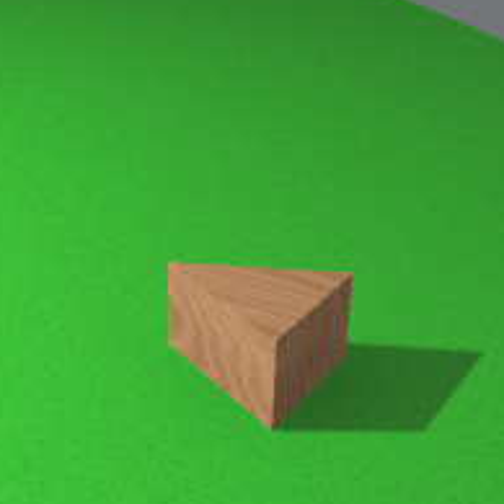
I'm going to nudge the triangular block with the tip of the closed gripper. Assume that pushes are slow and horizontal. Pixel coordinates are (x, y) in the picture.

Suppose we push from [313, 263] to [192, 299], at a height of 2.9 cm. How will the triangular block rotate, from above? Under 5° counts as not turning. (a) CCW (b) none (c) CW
a
